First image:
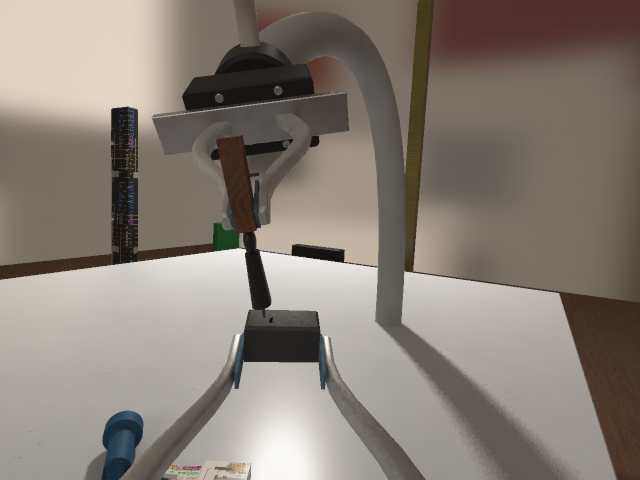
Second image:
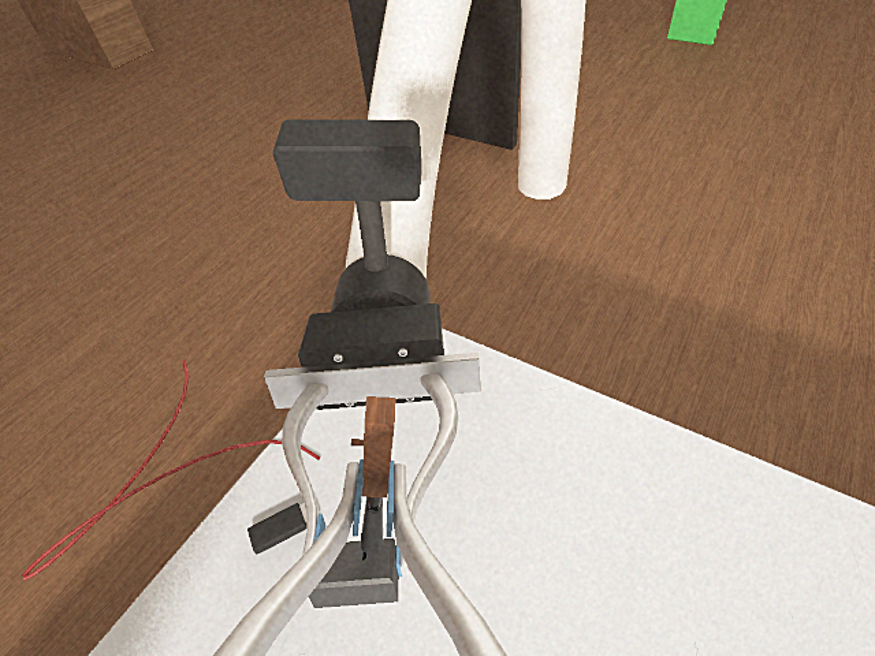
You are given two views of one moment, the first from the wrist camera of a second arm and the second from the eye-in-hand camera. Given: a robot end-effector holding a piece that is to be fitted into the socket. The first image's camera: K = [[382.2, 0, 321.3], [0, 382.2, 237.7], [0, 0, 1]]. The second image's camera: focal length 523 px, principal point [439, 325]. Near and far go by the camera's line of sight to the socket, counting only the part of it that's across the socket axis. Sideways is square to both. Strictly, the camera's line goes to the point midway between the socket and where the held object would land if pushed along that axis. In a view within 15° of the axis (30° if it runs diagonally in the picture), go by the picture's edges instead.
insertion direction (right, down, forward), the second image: [0.08, 0.78, 0.62]
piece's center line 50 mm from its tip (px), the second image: [377, 459]
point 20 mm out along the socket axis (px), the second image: [354, 524]
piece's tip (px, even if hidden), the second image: [371, 547]
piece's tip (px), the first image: [264, 315]
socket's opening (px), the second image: [364, 554]
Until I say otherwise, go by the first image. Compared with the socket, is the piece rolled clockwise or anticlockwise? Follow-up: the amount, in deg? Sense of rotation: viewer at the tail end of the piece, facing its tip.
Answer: Can't tell exactly from this view: somewhere between 7 deg clockwise and 21 deg anticlockwise. I'd look again from closer, or from another side.
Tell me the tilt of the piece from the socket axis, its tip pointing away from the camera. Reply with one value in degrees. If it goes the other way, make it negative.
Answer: 0
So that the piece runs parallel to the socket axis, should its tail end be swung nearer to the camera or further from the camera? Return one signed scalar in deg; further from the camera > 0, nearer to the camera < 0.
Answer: 0
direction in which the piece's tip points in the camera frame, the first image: [0.12, 0.94, 0.31]
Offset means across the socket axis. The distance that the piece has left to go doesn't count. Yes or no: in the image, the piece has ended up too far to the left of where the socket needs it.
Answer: Yes
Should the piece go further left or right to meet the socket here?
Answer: right
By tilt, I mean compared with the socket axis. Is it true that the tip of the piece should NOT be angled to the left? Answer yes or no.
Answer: no
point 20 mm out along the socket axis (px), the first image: [272, 275]
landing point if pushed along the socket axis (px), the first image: [264, 321]
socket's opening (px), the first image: [270, 320]
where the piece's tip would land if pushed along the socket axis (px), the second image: [372, 551]
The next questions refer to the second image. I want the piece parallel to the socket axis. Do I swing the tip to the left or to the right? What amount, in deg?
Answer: right, 11 deg
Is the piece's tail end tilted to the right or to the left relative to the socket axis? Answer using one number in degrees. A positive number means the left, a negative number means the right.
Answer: -11
